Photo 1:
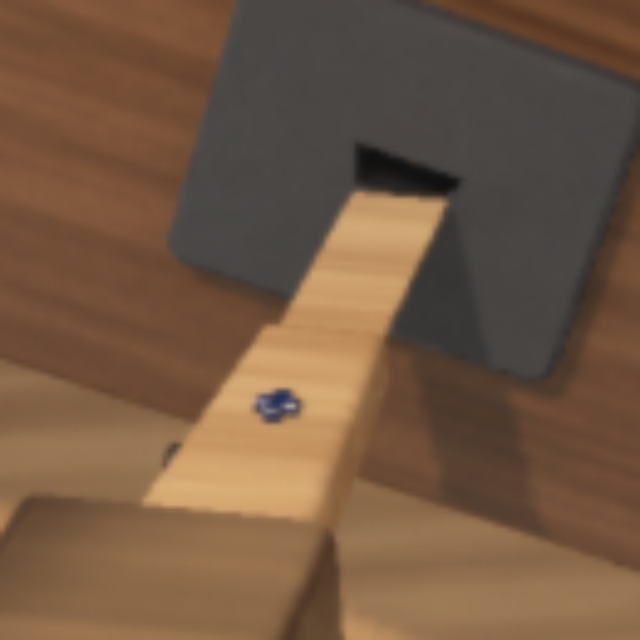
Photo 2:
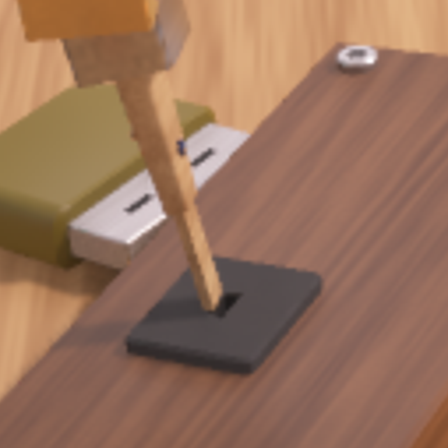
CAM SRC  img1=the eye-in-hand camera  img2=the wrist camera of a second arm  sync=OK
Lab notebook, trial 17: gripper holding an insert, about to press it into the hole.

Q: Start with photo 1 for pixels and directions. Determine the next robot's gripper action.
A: Tilt the insert's rear end 4° to the right and 10° toward the top of the picture, pivoting on its leading end. Turn it 17° clockwise, as seen from its rear end. Shift the insert 1 mm toward the top of the picture. Then push it straight in.
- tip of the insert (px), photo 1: (401, 208)
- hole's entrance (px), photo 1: (403, 180)
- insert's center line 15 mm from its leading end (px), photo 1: (295, 416)
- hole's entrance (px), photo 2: (223, 304)
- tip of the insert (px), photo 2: (212, 301)
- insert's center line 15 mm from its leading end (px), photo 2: (169, 167)
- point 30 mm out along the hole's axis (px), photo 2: (190, 28)
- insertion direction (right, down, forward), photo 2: [0.13, 0.79, 0.60]
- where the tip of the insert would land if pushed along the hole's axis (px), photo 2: (212, 304)
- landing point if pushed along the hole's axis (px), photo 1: (403, 205)
